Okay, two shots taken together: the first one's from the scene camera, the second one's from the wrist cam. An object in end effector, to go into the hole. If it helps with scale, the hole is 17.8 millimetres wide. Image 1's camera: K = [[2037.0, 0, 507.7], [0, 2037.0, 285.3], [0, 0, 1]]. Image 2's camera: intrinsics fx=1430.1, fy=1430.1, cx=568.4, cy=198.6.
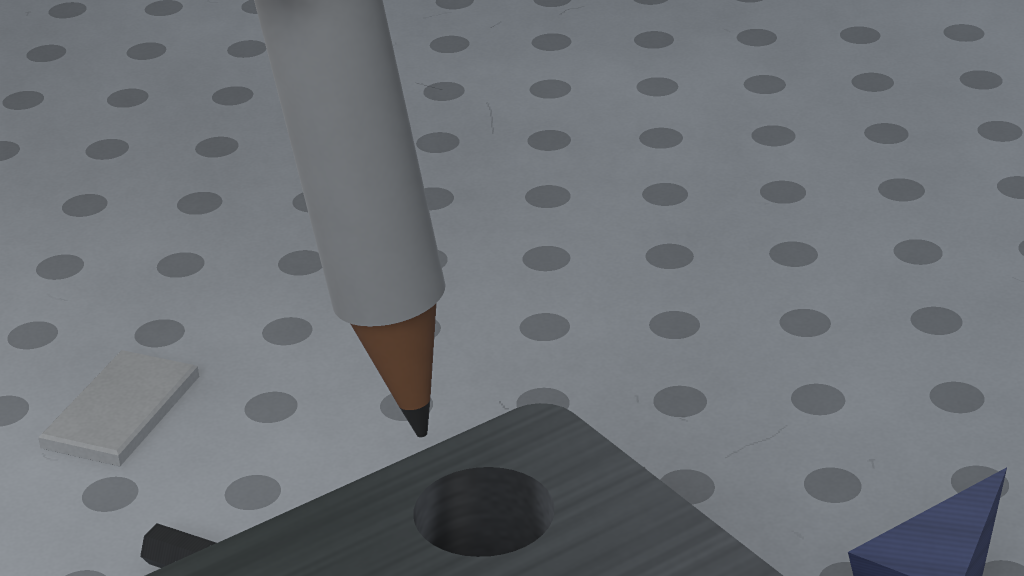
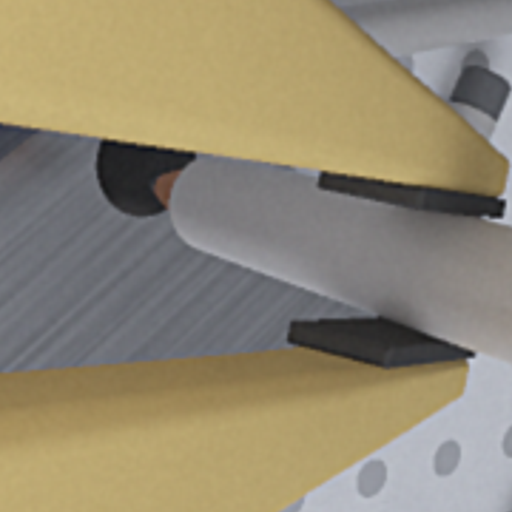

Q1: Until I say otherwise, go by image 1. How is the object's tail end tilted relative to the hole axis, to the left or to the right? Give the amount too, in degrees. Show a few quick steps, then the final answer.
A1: Leading end at [422, 434]
50 mm back along its center line: [334, 64]
If it were straight, that would be at [394, 65]
The difference has a component of 60.3 px to the left
At about 9.17 px/mm, that's 60.3 / 9.17 = 6.6 mm
Its tail end leans asin(6.6 / 50) = 8° that way, so its leading end points to the right
Answer: 8° left

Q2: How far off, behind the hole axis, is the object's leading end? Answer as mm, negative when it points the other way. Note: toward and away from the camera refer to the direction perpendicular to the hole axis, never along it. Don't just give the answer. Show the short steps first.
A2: Image 1: leading end at [422, 434], hole at [483, 510]
Image 2: leading end at [153, 183], hole at [147, 161]
Let g be the gap along the axis, d the offset away from image 1's camera, and s the offset to the right in image 1
s ≈ -7.0 mm
In image 1 it looks 9.7 mm out along the axis: 0.78 g + 0.63 d + 0.01 s = 9.7
In image 2 it looks 2.9 mm across the axis (down is positive): -0.93 d - 0.36 s = 2.9
Solving: g = 12.9 mm, d = -0.4 mm
Answer: -0.4

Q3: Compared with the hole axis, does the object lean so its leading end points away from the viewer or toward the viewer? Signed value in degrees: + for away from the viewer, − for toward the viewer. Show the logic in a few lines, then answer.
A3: If it were straight, the object would be seen about 53° from end-on
It's seen about 56° from end-on
Its tail end leans 56 - 53 = 3° away from the viewer, so its leading end points toward the viewer
Answer: -3
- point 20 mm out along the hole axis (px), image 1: [476, 380]
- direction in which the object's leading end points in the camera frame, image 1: [0.17, 0.85, 0.50]
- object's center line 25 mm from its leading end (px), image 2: [232, 207]
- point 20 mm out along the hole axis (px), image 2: [221, 181]
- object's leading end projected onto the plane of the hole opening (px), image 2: [107, 170]
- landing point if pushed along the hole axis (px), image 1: [428, 516]
